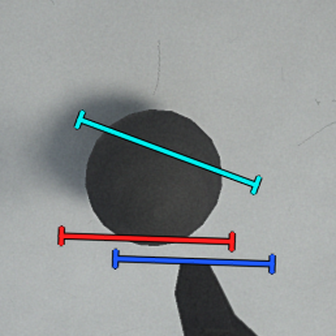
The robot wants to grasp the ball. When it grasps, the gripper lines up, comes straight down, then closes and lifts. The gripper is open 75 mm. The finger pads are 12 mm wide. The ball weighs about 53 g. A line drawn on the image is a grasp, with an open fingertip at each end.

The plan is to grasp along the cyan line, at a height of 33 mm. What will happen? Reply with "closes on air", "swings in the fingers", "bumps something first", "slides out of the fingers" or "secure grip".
secure grip
